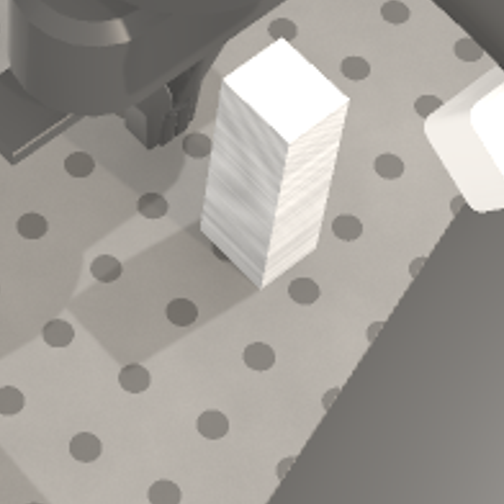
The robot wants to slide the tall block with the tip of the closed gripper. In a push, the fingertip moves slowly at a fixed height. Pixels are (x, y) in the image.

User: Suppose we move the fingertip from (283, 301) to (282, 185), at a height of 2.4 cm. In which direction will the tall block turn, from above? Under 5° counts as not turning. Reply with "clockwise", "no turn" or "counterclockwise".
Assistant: counterclockwise
